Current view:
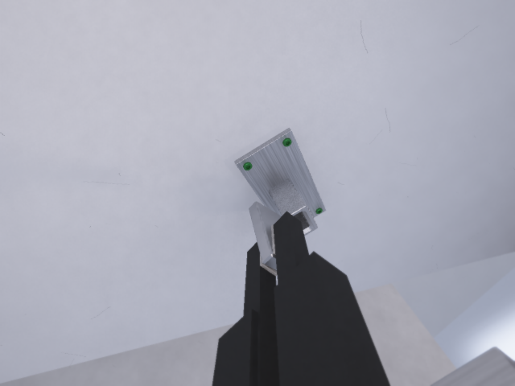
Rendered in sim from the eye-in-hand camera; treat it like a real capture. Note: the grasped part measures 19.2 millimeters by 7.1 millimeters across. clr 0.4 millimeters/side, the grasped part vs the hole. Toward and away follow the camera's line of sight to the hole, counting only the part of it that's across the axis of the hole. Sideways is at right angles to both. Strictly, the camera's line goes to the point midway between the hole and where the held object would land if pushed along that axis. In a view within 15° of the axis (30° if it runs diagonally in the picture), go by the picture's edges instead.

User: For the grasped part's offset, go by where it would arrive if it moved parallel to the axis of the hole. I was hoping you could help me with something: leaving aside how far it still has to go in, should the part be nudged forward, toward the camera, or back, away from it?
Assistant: back
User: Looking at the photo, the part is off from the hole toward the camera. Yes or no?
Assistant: Yes
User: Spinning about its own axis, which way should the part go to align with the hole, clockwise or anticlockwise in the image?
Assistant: It should go clockwise.
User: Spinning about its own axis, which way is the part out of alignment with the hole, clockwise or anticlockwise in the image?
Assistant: It's out anticlockwise.
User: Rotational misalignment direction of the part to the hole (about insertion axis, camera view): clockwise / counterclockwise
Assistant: counterclockwise
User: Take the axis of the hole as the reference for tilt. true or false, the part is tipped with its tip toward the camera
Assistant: false
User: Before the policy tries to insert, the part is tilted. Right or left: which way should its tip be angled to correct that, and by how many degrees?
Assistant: Left, 5 degrees
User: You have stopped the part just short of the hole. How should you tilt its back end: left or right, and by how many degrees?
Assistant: Right, 5°
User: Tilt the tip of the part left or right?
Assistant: Left
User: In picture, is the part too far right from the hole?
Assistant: No
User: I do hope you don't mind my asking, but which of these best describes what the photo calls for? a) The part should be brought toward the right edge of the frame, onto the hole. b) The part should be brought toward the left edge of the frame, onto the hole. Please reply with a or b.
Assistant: a
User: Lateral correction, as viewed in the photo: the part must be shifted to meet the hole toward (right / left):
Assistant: Right
